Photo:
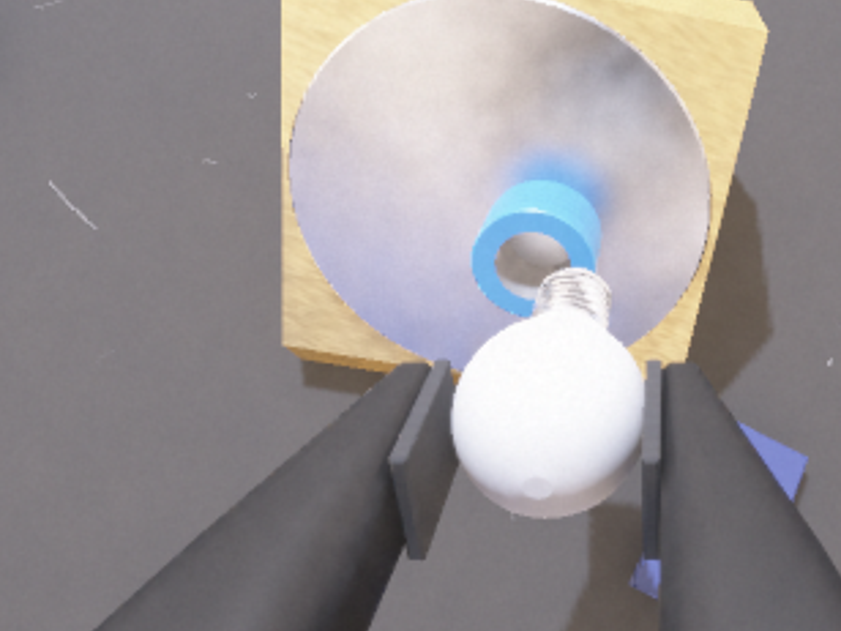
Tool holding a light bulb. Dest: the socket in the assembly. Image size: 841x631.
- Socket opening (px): (533, 266)
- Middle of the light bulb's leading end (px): (575, 297)
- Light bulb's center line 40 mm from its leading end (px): (543, 458)
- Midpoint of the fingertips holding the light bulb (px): (552, 405)
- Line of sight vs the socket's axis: 30 degrees
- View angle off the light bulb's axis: 34 degrees
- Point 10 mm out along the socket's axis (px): (524, 292)
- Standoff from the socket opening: 0.0118 m
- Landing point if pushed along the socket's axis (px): (582, 267)
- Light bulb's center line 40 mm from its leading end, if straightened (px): (542, 448)
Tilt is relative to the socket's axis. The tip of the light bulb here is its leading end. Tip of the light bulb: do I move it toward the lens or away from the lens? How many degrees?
Away from the lens, 3°
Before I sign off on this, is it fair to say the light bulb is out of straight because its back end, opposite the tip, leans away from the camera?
Yes
